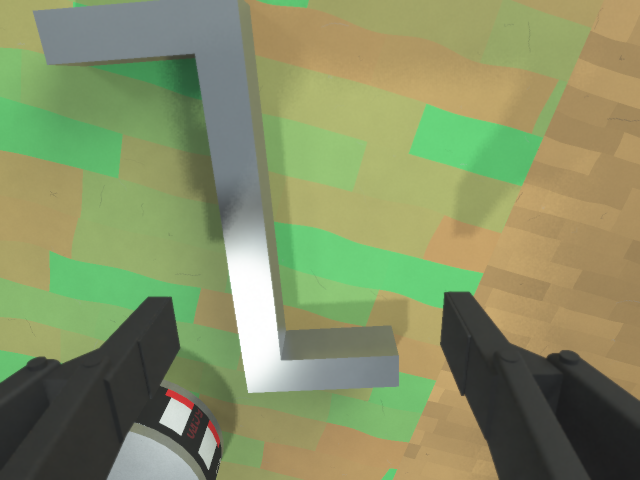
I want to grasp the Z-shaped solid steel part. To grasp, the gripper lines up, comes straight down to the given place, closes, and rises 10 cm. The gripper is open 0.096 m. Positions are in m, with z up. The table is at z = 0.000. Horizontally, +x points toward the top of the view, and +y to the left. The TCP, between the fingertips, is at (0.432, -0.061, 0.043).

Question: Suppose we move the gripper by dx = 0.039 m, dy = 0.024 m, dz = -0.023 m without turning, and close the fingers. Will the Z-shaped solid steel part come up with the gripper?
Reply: Yes.

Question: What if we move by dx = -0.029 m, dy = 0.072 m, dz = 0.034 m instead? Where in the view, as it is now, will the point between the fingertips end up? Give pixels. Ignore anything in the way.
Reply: (74, 454)

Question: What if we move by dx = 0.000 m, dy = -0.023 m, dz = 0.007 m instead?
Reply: (373, 332)

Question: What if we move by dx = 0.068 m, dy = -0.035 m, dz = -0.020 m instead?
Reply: (408, 122)

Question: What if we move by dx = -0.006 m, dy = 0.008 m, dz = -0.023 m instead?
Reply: (292, 303)

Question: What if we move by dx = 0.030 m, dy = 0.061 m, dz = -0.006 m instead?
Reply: (134, 237)
